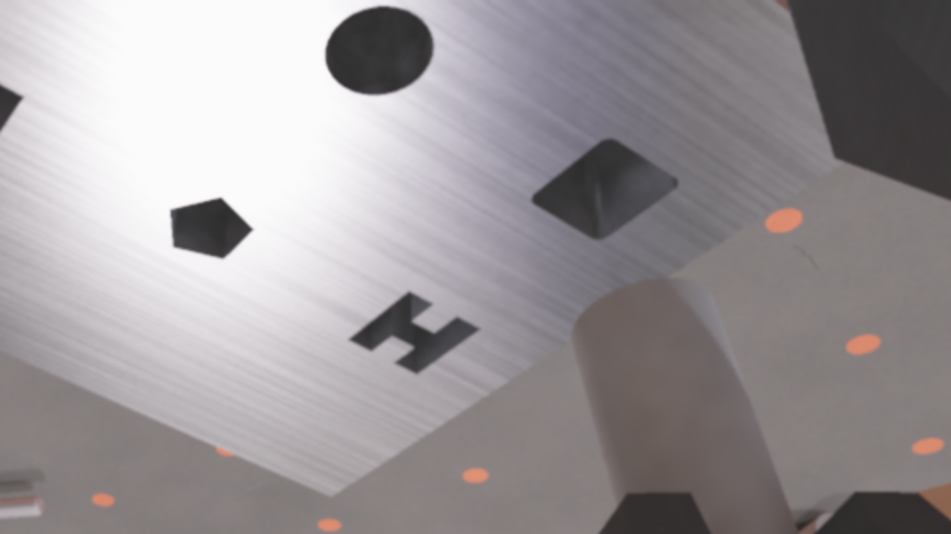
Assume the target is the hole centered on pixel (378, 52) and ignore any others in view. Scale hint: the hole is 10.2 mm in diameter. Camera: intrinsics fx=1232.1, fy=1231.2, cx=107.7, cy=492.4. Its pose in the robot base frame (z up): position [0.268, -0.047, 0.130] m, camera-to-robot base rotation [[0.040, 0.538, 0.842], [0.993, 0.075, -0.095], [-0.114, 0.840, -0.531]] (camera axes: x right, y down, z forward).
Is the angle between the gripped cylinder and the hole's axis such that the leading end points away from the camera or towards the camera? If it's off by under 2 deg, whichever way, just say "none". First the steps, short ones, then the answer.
If it were straight, the gripped cylinder would be seen about 51° from end-on
It's seen about 54° from end-on
Its tail end leans 54 - 51 = 3° away from the camera, so its leading end points towards the camera
Answer: Towards
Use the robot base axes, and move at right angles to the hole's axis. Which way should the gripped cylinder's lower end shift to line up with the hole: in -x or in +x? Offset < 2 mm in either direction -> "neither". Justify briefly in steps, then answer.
Move right ≈ -18.5 mm, along [-0.26, 0.96, 0.00]
Move away from the camera ≈ 3.6 mm, along [0.96, 0.26, 0.00]
x: -18.5 × -0.26 + 3.6 × 0.96 = 8.3 mm
Answer: +x
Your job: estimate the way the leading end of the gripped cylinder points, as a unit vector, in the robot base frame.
[-0.01, -0.13, -0.99]
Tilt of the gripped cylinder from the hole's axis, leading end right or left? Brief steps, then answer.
Leading end at (641, 323)
10 mm back along its center line: (679, 441)
If it were straight, that would be at (659, 440)
The difference has a component of 20.4 px right
At about 16.62 px/mm, that's 20.4 / 16.62 = 1.2 mm
Its tail end leans asin(1.2 / 10) = 7° that way, so its leading end points left
Answer: Left
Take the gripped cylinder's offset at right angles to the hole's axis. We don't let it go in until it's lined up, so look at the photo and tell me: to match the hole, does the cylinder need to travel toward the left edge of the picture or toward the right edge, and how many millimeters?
Toward the left edge, 18.5 mm
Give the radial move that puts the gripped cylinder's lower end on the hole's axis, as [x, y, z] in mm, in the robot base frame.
[8.3, -16.9, 0.0]
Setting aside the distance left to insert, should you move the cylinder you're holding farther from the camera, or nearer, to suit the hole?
Farther
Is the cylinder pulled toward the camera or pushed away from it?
pulled
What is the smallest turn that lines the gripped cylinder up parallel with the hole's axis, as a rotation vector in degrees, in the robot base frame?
[7, -1, 0]
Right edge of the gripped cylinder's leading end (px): (714, 309)
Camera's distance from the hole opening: 12.5 cm
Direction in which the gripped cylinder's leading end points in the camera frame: [-0.02, -0.85, 0.53]
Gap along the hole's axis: 38.9 mm
